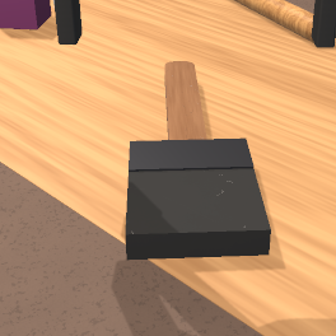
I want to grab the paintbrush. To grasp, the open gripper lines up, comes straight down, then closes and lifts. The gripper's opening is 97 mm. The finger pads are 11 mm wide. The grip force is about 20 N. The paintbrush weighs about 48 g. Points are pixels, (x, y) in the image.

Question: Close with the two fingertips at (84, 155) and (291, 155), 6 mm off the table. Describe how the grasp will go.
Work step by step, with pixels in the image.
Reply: Way in: clear.
The fingers overlap it by 7 mm from their tips.
Width at the pads: 54 mm
Once gripped, the pads press on it head-on.
Weight: about 48 g
Center of mass: (188, 156), 1 mm horizontally from the middle of where it's gripped
The pads can hold that.
Answer: It's held firmly, and lifts cleanly.
